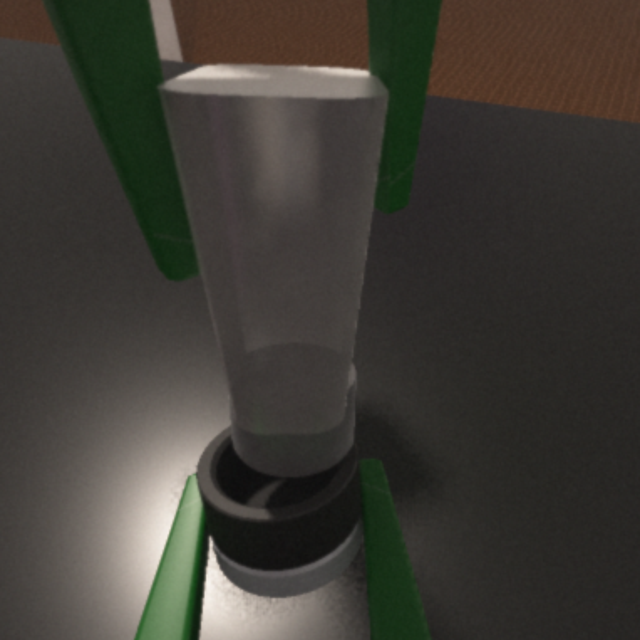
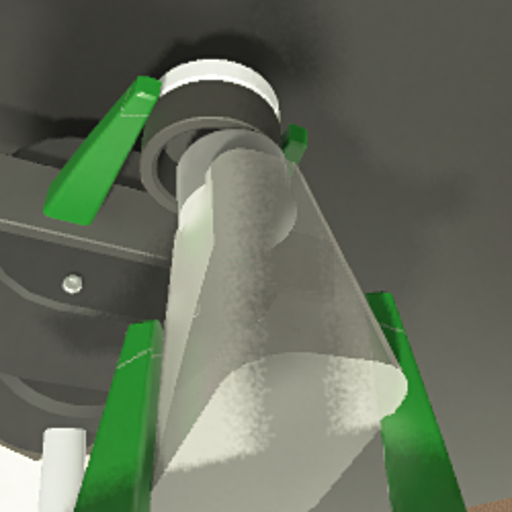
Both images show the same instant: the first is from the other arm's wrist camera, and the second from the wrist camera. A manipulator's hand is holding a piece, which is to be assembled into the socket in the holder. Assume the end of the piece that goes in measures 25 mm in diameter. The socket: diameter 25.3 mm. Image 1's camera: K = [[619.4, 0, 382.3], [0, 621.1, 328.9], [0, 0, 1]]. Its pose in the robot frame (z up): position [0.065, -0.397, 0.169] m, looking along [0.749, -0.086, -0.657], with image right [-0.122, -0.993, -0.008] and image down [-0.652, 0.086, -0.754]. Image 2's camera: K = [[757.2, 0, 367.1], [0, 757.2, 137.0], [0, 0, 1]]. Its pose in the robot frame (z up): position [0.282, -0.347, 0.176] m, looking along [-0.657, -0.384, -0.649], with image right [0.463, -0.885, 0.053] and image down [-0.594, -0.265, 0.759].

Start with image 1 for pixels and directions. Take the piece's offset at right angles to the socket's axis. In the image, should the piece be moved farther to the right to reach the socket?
No
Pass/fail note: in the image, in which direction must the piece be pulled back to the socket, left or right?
Left
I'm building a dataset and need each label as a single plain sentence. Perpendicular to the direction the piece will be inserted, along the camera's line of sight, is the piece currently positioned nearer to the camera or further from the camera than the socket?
It is positioned further from the camera.
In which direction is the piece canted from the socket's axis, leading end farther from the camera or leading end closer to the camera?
Closer
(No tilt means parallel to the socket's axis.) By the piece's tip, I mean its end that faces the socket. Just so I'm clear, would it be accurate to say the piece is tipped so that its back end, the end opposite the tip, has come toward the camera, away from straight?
No
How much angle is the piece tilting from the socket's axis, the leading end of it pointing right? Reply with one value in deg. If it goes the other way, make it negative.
-5
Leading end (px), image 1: (294, 439)
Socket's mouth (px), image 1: (278, 457)
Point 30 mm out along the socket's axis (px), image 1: (258, 332)
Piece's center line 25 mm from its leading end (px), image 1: (291, 332)
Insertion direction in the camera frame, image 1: [0.03, 0.85, 0.52]
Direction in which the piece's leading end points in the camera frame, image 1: [-0.04, 0.89, 0.45]
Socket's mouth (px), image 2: (212, 172)
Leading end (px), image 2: (231, 169)
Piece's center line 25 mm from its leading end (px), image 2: (243, 248)
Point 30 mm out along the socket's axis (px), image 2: (209, 273)
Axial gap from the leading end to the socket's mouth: 1.4 mm
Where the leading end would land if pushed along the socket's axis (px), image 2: (231, 165)
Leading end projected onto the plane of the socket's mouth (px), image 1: (295, 444)
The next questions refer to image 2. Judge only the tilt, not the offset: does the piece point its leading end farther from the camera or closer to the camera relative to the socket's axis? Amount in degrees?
2 degrees farther
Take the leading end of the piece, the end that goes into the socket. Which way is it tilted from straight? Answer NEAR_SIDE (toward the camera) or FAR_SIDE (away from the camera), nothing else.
FAR_SIDE
